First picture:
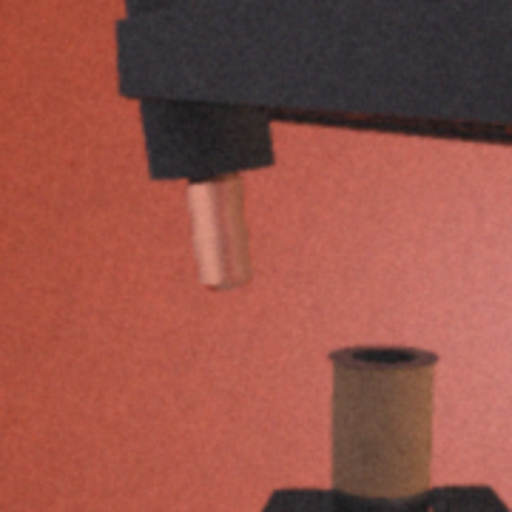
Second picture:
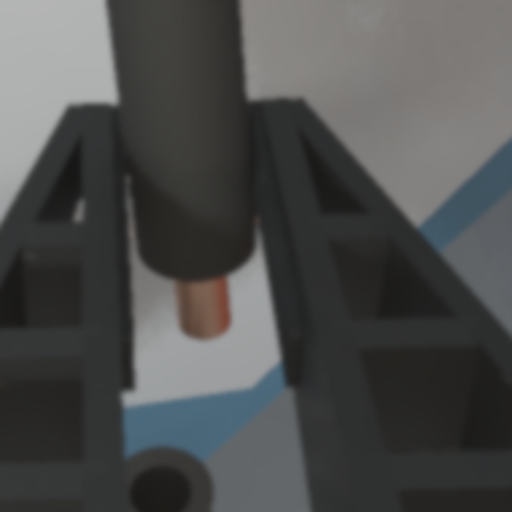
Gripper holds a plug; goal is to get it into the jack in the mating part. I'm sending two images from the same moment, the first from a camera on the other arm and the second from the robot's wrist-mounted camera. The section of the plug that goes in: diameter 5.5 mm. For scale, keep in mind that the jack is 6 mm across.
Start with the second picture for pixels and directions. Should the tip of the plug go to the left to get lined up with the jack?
yes
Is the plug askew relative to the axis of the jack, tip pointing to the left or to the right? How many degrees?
1° left
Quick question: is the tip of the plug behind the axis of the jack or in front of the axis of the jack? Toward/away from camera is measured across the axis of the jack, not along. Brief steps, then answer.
The second picture: tip at [205, 327], jack at [160, 492]
The first picture: tip at [228, 287], jack at [383, 357]
Let g be the gap along the axis, d the offset away from the second picture's camera, and s the offset to the right in the second picture
s ≈ 6.6 mm
In the second picture it looks 14.9 mm out along the axis: 0.56 g + 0.83 d - 0.04 s = 14.9
In the first picture it looks 6.4 mm out along the axis: 0.98 g - 0.01 d + 0.21 s = 6.4
Solving: g = 5.3 mm, d = 14.7 mm
=> behind
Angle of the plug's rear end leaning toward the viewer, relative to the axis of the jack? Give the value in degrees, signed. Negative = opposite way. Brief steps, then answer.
Tip at [205, 327]
30 mm back along its center line: [180, 78]
If it were straight, that would be at [179, 104]
The difference has a component of 27.8 px away from the viewer
At about 7.14 px/mm, that's 27.8 / 7.14 = 3.9 mm
Its rear end leans asin(3.9 / 30) = 7° that way, so its tip points toward the viewer
=> -7
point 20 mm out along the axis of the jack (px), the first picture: [388, 136]
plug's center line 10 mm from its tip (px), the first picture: [214, 183]
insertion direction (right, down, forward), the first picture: [-0.01, 0.97, 0.23]
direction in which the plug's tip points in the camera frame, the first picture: [0.12, 0.97, 0.21]
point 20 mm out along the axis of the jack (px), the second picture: [138, 356]
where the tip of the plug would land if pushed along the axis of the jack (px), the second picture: [209, 360]
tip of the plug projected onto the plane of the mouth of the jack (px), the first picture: [228, 340]
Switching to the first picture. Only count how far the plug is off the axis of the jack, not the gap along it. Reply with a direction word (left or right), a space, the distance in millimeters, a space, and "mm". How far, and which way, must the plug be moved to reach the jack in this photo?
right 14.6 mm
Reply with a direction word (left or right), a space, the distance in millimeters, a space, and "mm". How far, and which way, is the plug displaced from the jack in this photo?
left 14.6 mm
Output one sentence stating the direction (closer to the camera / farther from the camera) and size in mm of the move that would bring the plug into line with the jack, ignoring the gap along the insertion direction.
Move it 7.1 mm closer to the camera.
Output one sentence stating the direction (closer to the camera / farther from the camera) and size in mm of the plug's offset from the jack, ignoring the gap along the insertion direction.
The plug is 7.1 mm farther from the camera.
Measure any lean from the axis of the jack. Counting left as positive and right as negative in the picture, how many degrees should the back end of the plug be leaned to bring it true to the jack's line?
-7°
